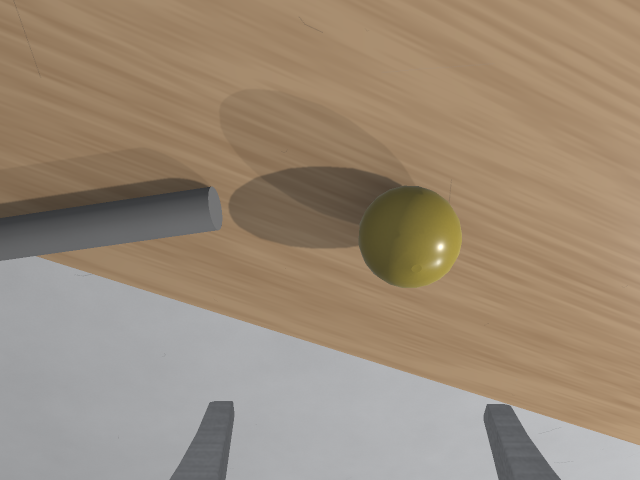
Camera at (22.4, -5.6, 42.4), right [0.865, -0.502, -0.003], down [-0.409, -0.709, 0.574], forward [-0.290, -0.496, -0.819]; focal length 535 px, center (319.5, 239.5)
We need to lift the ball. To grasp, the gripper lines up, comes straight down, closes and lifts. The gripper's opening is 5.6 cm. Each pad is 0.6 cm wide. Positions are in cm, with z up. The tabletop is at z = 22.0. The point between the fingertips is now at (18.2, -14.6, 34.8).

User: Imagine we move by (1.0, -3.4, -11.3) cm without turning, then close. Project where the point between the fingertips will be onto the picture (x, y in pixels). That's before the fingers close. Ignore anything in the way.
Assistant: (401, 222)

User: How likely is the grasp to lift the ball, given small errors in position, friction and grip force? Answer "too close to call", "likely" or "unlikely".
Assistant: likely
